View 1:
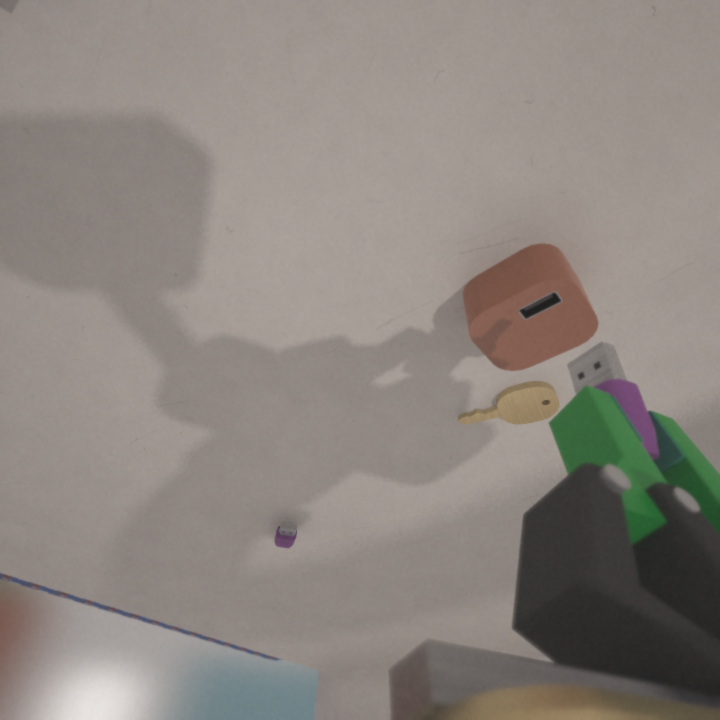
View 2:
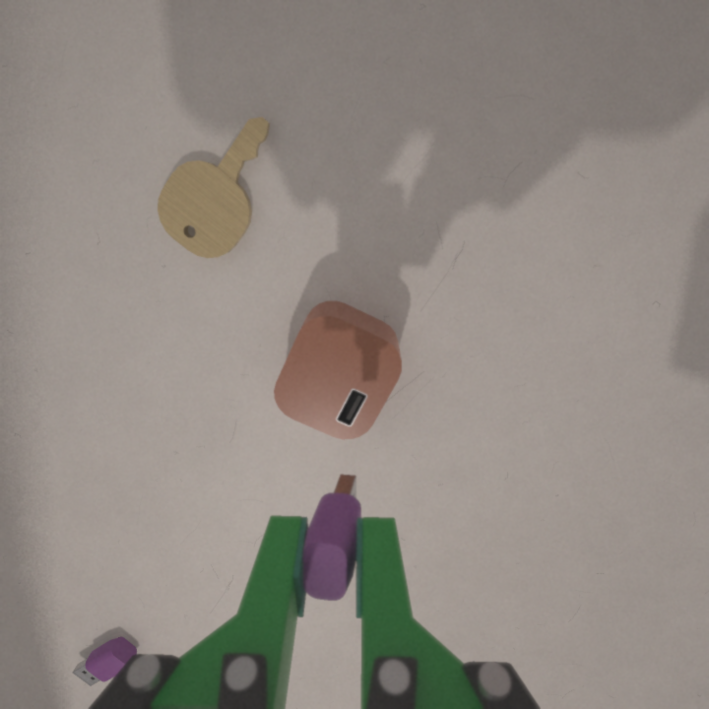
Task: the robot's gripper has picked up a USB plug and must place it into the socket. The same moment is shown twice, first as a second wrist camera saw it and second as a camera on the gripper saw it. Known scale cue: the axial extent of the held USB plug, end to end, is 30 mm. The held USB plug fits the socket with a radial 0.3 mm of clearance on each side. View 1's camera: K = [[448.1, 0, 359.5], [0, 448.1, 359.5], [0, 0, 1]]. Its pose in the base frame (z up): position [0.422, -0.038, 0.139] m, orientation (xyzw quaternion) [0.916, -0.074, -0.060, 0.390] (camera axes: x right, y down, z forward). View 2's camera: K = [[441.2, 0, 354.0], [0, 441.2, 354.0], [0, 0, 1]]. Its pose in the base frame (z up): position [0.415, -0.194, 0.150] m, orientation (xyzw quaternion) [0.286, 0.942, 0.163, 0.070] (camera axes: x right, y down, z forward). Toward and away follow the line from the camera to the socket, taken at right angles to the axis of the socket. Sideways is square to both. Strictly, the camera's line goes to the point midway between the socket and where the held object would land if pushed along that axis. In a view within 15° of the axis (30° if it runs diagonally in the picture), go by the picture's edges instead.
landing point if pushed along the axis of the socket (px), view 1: (559, 283)
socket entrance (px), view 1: (539, 305)
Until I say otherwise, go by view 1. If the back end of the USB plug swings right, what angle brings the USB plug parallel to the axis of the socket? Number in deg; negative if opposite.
3
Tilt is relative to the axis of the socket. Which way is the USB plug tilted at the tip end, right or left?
Right
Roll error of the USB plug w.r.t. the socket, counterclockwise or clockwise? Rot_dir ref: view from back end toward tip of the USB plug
counterclockwise
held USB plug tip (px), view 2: (348, 494)
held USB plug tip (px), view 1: (589, 354)
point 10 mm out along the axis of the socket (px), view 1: (546, 326)
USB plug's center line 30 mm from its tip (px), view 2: (324, 571)
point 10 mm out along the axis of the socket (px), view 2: (350, 422)
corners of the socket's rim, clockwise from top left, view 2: (352, 389), (367, 395), (350, 426), (336, 420)
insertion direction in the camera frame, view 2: [0.04, -0.35, 0.94]
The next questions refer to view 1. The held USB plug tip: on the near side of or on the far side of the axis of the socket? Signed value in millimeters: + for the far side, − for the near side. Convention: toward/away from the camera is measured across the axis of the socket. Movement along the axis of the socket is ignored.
-6
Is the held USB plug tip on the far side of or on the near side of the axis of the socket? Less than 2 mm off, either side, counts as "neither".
near side
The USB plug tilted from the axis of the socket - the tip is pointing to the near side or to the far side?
near side
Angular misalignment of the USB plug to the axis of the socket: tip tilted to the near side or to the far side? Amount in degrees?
near side, 10°
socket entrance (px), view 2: (351, 407)
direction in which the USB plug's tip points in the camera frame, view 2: [0.14, -0.21, 0.97]
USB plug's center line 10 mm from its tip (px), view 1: (600, 387)
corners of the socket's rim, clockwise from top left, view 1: (518, 310), (555, 291), (561, 301), (525, 319)
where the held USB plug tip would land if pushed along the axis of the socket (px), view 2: (352, 434)
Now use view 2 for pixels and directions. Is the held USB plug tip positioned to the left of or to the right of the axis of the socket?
right
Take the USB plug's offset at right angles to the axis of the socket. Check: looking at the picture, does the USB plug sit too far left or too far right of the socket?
Too far right
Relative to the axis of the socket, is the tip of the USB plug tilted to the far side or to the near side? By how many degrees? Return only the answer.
far side, 7°
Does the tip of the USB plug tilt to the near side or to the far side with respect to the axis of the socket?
far side
